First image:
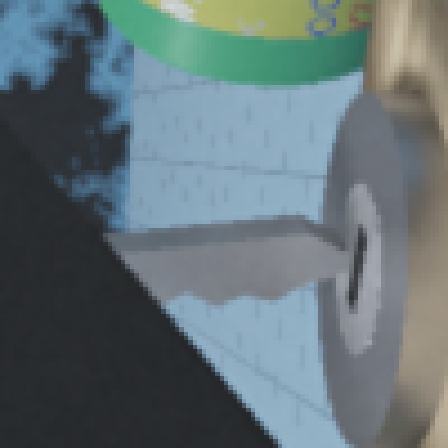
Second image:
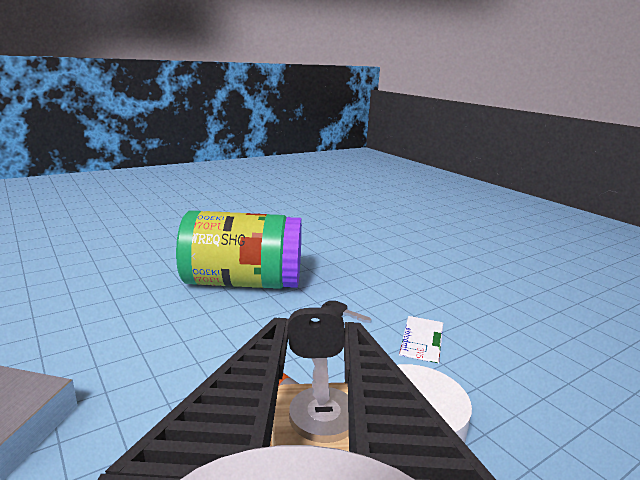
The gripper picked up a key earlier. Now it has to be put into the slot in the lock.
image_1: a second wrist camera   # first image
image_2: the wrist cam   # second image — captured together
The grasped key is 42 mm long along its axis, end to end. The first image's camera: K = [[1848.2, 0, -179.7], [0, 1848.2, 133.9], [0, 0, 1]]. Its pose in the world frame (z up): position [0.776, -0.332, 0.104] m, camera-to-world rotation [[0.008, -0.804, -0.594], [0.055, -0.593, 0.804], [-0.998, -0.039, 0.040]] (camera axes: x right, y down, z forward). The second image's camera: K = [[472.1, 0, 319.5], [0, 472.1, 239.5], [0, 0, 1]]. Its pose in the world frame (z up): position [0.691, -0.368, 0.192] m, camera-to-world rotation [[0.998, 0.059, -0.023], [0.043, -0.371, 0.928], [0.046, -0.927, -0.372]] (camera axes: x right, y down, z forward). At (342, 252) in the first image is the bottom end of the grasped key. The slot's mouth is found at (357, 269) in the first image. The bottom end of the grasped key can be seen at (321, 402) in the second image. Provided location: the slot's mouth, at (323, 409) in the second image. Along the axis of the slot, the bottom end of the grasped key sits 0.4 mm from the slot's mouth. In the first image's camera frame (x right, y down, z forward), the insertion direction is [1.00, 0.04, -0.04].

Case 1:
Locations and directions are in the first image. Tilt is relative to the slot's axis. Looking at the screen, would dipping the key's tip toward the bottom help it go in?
Yes

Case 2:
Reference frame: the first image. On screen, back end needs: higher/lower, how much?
Higher, 8°

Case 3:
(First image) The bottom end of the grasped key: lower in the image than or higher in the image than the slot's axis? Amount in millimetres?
higher, 1.1 mm

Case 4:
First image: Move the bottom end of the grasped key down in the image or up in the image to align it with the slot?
down

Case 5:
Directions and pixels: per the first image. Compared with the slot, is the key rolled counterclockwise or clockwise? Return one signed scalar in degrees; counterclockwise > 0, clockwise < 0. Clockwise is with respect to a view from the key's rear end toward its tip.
-8

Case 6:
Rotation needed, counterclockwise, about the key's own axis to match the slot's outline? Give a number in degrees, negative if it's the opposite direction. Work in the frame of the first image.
8

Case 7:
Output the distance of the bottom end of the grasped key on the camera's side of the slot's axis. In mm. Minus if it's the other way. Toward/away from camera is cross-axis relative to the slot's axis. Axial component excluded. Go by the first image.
-2.9

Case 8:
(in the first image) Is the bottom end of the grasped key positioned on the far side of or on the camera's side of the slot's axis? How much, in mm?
far side, 2.9 mm
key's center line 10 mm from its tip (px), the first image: (204, 267)
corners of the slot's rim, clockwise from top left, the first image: (360, 219), (368, 239), (354, 318), (347, 297)
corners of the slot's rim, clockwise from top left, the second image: (314, 407), (332, 406), (333, 411), (315, 412)
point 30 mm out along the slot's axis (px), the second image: (328, 339)
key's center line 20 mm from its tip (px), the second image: (318, 361)
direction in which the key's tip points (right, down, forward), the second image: [0.06, 0.88, 0.47]
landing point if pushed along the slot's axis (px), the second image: (321, 403)
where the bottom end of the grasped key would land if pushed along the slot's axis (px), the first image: (348, 252)

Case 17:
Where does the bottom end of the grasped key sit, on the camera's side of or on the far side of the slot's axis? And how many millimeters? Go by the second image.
far side, 3.0 mm

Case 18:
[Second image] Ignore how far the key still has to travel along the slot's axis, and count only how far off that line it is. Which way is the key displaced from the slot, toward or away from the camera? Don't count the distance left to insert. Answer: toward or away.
away

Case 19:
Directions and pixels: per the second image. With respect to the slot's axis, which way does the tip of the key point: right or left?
right
